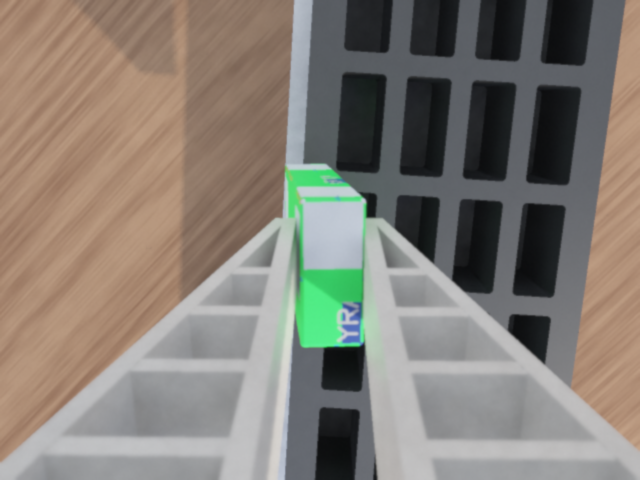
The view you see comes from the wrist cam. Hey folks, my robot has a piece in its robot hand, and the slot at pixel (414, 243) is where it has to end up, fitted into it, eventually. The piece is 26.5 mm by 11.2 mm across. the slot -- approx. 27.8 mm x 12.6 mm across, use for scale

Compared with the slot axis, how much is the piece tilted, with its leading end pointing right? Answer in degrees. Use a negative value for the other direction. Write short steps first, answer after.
Leading end at [306, 213]
50 mm back along its center line: [323, 252]
If it were straight, that would be at [299, 250]
The difference has a component of 23.9 px right
At about 5.02 px/mm, that's 23.9 / 5.02 = 4.8 mm
Its back end leans asin(4.8 / 50) = 6° that way, so its leading end points left
So: -6
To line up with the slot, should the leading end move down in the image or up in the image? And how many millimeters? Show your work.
Leading end at [306, 213], slot at [414, 243]
Gap along the axis ≈ 12.9 mm
Pushed straight in, it lands at [307, 206]
Its miss has a component of 36.6 px up in the image
Scale that way ≈ 3.39 px/mm
Offset = 36.6 / 3.39 = 10.8 mm
So: Down, 10.8 mm
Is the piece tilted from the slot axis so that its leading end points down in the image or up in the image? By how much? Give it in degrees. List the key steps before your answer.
Leading end at [306, 213]
50 mm back along its center line: [323, 252]
If it were straight, that would be at [299, 250]
The difference has a component of 1.9 px down in the image
At about 4.91 px/mm, that's 1.9 / 4.91 = 0.4 mm
Its back end leans asin(0.4 / 50) = 0° that way
So: 0°
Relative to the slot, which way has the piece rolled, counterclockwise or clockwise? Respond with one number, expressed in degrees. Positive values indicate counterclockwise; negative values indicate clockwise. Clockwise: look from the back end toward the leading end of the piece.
+3
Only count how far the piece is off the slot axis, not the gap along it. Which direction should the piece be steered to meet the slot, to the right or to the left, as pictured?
It should be steered to the right.
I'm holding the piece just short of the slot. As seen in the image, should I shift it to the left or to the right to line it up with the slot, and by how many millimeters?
To the right, 31.2 mm
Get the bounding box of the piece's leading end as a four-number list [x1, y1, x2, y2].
[287, 166, 325, 258]
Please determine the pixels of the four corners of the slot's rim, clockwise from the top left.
[397, 194], [440, 197], [431, 290], [389, 287]
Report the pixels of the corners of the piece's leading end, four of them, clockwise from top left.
[287, 166], [325, 166], [324, 258], [287, 258]
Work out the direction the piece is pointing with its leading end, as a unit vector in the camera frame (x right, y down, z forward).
[-0.09, -0.20, 0.98]
